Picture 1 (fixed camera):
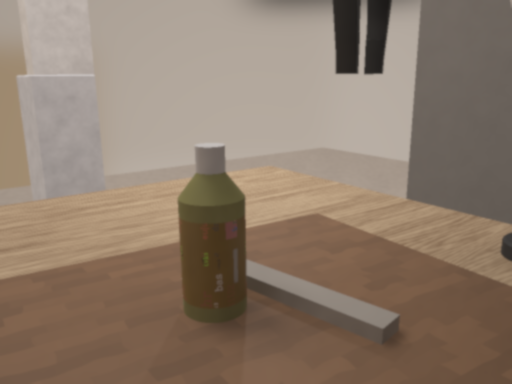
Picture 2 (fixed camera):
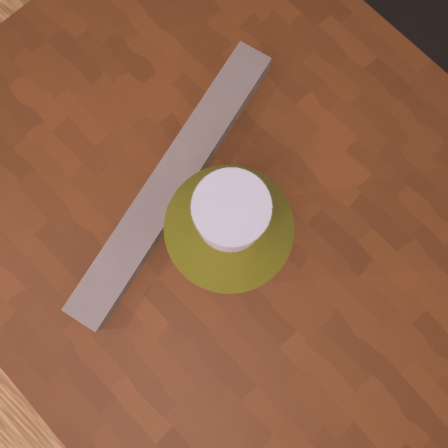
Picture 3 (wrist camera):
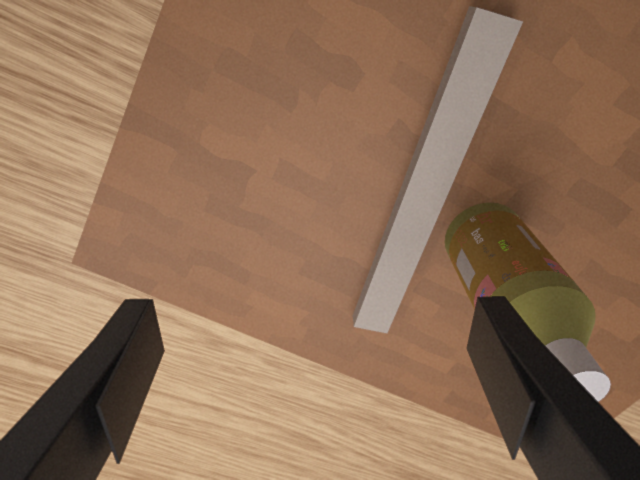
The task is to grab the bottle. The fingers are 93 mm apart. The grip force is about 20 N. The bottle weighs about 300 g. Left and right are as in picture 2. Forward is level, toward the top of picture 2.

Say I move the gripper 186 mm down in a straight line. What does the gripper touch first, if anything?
Nothing
